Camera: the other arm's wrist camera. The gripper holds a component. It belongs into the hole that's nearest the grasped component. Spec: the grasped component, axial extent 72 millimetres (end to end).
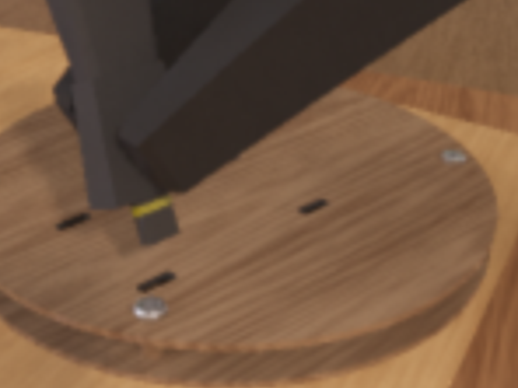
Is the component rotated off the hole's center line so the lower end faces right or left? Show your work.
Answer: Lower end at [161, 240]
30 mm back along its center line: [121, 89]
If it were straight, that would be at [156, 96]
The difference has a component of 35.0 px left
At about 5.51 px/mm, that's 35.0 / 5.51 = 6.4 mm
Its top leans asin(6.4 / 30) = 12° that way, so its lower end points right
Answer: Right

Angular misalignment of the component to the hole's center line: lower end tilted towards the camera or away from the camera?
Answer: Towards
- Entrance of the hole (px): [156, 281]
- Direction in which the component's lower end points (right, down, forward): [0.23, 0.94, 0.27]

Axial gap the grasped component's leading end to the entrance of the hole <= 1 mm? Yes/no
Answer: No
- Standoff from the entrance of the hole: 12.5 mm
